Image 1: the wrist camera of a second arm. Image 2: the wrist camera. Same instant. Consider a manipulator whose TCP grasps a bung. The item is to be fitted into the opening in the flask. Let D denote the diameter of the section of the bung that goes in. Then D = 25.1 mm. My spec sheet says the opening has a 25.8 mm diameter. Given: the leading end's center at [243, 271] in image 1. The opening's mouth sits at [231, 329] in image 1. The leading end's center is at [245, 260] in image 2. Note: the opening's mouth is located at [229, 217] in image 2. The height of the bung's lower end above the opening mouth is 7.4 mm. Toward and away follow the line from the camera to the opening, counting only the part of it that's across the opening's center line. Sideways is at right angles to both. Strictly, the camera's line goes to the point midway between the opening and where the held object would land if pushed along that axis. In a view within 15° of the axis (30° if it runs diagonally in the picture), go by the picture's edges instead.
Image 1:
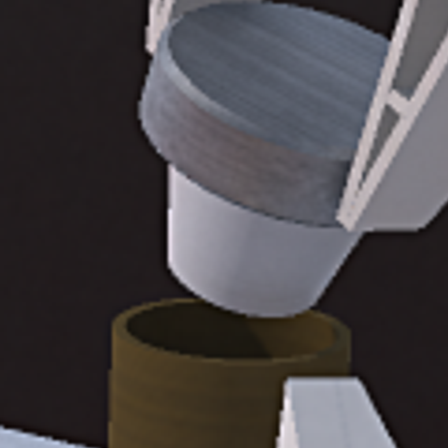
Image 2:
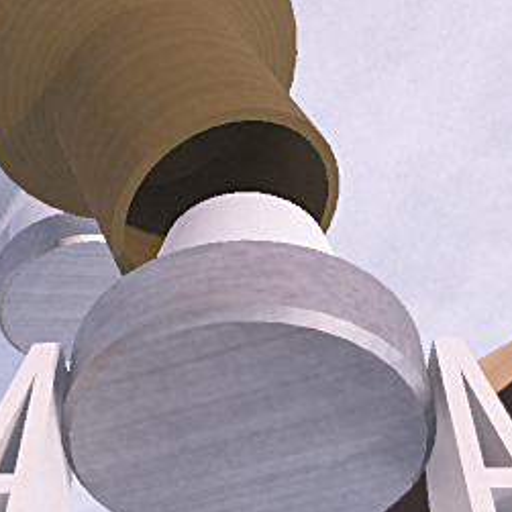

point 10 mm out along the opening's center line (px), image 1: [235, 249]
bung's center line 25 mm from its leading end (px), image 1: [301, 93]
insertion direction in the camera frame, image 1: [-0.01, 0.96, 0.29]
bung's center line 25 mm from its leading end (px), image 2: [247, 427]
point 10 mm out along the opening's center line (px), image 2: [261, 267]
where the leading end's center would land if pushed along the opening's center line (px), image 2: [222, 223]
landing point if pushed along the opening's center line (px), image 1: [240, 330]
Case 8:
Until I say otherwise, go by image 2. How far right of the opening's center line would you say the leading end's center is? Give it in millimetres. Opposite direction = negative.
-1.1
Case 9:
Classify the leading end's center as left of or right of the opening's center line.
left
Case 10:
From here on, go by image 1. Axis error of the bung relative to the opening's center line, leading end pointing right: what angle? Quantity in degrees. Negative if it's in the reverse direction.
-13
